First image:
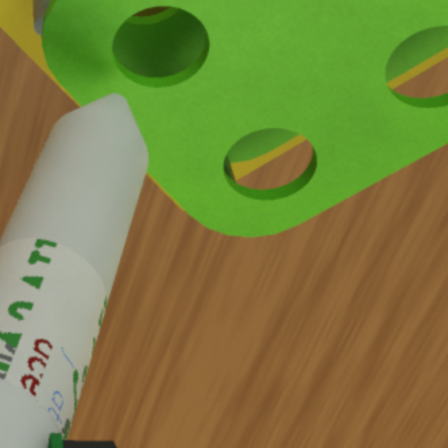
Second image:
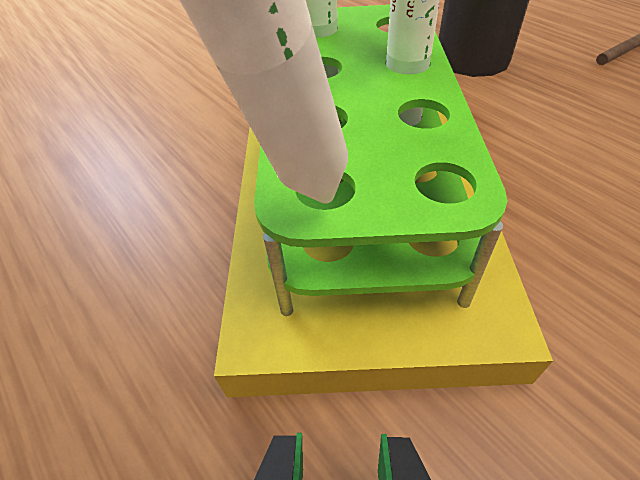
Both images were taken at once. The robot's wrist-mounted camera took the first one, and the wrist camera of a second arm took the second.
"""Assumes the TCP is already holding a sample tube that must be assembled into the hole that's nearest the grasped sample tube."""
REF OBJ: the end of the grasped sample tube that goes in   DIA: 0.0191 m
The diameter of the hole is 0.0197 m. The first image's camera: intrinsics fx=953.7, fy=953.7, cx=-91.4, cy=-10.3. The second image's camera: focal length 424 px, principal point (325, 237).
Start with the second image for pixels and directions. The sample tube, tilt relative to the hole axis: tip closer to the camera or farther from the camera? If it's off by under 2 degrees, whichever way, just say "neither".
Farther
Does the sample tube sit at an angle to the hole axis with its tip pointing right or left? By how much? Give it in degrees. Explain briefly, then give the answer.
Tip at (326, 196)
50 mm back along its center line: (267, 55)
If it were straight, that would be at (316, 17)
The difference has a component of 49.3 px left
At about 5.13 px/mm, that's 49.3 / 5.13 = 9.6 mm
Its back end leans asin(9.6 / 50) = 11° that way, so its tip points right
=> Right, 11 degrees
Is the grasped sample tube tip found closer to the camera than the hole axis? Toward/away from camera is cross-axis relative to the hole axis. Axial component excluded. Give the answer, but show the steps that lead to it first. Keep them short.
The second image: tip at (326, 196), hole at (325, 188)
The first image: tip at (115, 103), hole at (160, 47)
Let g be the gap along the axis, d the offset away from the second image's camera, and s the offset to the right in the second image
s ≈ 0.1 mm
In the second image it looks -2.5 mm out along the axis: 0.73 g + 0.68 d = -2.5
In the first image it looks -11.3 mm across the axis (right is positive): 0.9 d + 0.43 s = -11.3
Solving: g = 8.3 mm, d = -12.6 mm
=> Yes
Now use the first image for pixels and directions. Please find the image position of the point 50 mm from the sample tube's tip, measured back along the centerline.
(53, 268)
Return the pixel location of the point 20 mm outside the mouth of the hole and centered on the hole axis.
(174, 102)
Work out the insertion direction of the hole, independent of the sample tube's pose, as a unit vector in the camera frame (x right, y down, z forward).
[0.10, -0.46, 0.88]
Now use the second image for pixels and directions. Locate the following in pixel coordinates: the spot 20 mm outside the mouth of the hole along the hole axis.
(322, 137)
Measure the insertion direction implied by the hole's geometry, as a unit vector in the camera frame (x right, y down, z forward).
[0.04, 0.65, 0.76]
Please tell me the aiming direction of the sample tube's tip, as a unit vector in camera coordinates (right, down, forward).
[0.22, 0.45, 0.86]
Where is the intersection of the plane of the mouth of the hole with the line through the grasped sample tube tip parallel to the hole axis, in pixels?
(327, 216)
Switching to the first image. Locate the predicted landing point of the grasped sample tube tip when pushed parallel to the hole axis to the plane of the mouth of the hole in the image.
(112, 80)
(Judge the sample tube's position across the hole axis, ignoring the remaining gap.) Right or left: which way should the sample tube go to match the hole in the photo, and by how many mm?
Right, 11.0 mm
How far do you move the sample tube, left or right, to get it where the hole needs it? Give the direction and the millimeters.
11.0 mm right
